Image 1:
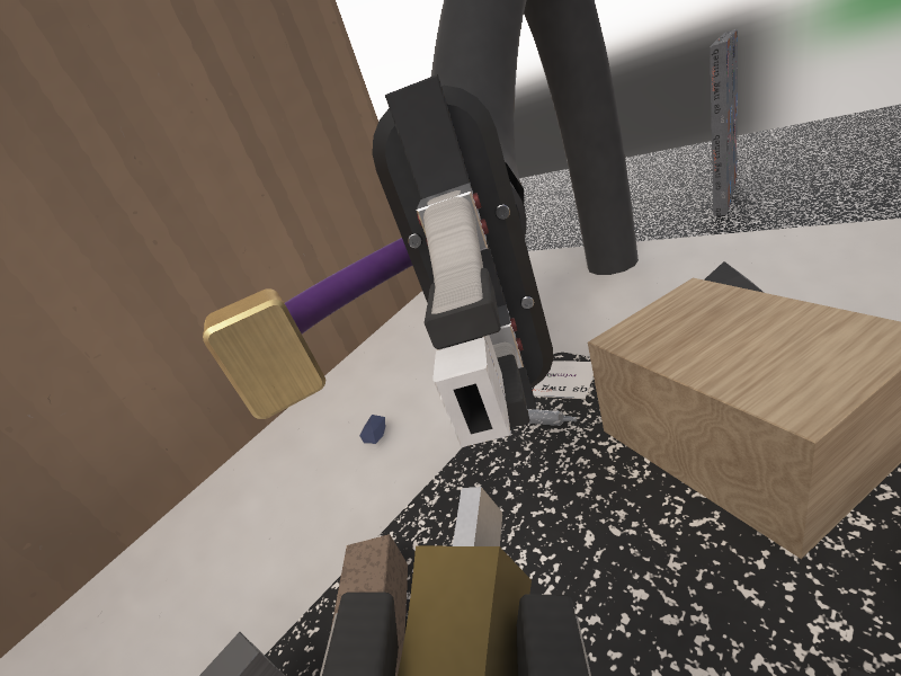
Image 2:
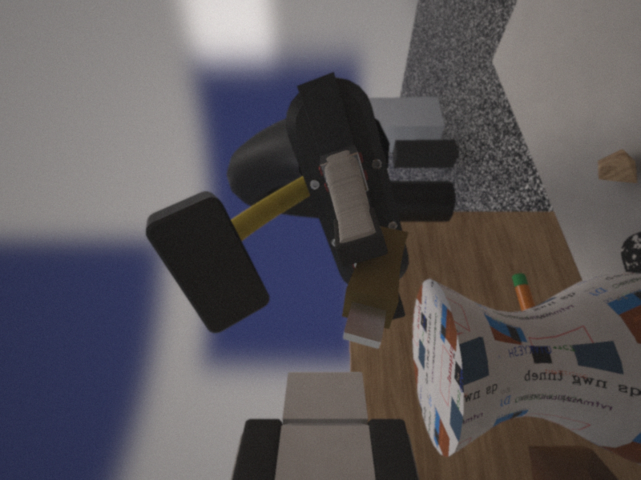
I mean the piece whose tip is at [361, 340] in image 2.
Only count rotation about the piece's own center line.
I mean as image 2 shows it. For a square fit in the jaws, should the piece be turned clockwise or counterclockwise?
Counterclockwise
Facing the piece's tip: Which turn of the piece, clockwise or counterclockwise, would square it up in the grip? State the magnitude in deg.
Counterclockwise, 25°
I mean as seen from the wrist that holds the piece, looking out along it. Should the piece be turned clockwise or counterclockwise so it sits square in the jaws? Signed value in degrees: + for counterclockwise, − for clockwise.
-25
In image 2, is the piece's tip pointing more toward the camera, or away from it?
Toward
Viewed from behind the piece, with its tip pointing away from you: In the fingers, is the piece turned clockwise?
No
